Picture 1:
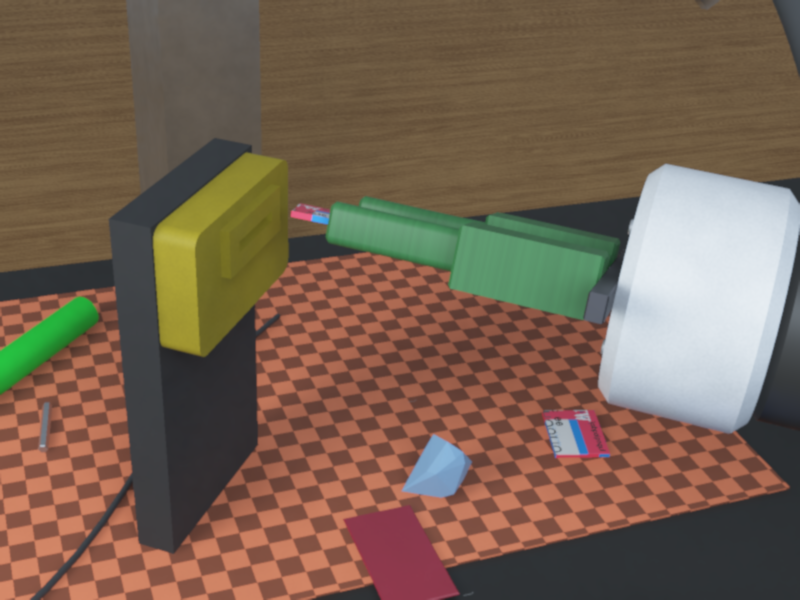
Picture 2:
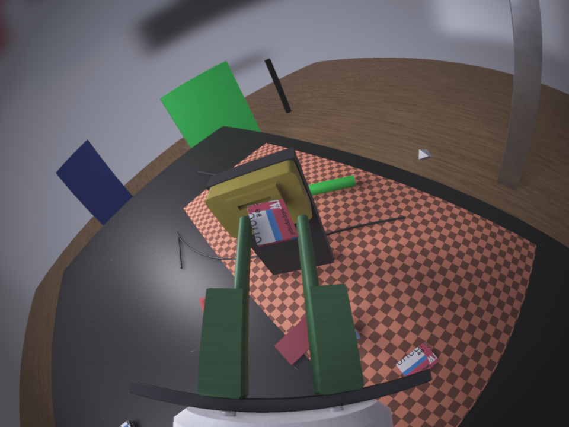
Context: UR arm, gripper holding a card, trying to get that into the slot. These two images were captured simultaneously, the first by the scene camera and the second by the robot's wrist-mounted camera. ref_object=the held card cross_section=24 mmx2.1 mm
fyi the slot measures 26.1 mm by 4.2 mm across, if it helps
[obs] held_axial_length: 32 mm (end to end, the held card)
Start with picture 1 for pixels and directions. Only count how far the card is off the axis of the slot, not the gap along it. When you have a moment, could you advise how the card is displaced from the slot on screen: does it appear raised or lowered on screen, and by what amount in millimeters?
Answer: Raised, 10.2 mm
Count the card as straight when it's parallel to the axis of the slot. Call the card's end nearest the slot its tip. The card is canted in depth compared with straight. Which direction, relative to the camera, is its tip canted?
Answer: Toward the camera
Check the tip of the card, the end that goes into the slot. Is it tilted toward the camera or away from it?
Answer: Toward the camera
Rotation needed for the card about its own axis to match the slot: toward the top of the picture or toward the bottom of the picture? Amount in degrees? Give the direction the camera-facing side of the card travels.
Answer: down, 21 degrees
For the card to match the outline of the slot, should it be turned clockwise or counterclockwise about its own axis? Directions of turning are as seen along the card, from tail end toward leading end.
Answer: counterclockwise
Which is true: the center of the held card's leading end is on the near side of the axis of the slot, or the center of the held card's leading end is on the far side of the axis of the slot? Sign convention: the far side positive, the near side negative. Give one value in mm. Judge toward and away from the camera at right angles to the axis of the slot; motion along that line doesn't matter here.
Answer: 7.0
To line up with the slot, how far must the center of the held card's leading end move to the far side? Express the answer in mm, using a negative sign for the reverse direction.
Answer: -7.0
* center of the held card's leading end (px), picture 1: [295, 209]
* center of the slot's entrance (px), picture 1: [256, 231]
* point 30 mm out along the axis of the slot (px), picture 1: [335, 248]
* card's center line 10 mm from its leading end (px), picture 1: [322, 215]
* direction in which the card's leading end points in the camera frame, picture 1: [-0.98, -0.20, -0.01]
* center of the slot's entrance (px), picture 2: [254, 203]
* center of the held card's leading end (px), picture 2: [265, 203]
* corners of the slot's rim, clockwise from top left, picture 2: [237, 206], [270, 196], [272, 200], [239, 210]
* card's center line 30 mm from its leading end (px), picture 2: [277, 238]
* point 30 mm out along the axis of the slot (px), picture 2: [250, 236]
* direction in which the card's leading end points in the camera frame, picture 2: [-0.29, -0.71, 0.65]
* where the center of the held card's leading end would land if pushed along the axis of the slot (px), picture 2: [265, 193]
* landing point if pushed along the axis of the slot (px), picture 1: [269, 204]
